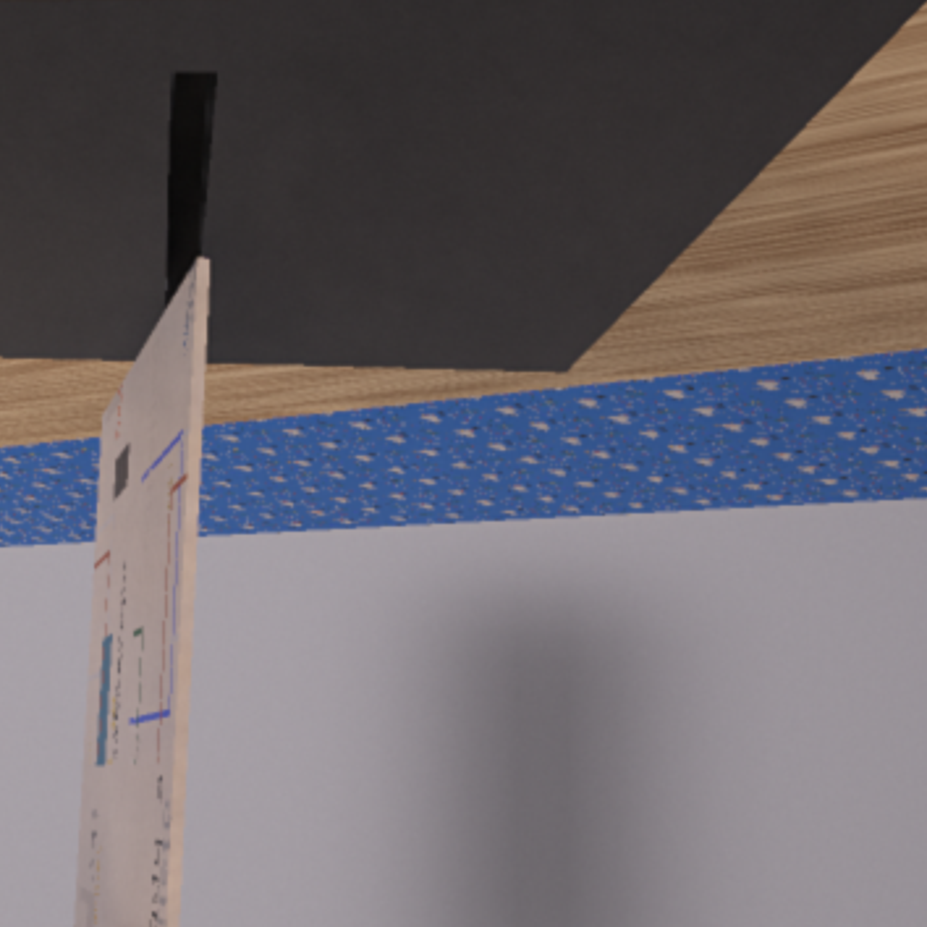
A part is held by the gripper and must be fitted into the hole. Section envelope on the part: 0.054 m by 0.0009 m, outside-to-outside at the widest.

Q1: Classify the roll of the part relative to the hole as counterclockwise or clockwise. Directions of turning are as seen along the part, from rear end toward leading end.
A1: Clockwise

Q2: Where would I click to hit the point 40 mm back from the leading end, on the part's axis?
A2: (122, 813)

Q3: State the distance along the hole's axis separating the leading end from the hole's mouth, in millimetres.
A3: 9 mm

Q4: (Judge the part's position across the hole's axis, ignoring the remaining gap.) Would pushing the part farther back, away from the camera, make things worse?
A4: Yes

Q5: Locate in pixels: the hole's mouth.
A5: (186, 212)

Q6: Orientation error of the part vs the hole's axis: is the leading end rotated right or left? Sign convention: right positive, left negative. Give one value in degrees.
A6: 0

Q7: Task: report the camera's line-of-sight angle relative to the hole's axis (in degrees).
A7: 71°

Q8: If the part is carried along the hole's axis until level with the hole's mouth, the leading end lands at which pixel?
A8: (151, 249)

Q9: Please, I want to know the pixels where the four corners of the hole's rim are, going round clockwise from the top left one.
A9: (170, 72), (218, 71), (196, 308), (164, 307)

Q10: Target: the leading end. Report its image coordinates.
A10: (146, 349)

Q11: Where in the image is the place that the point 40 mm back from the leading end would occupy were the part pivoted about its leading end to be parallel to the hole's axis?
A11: (126, 814)
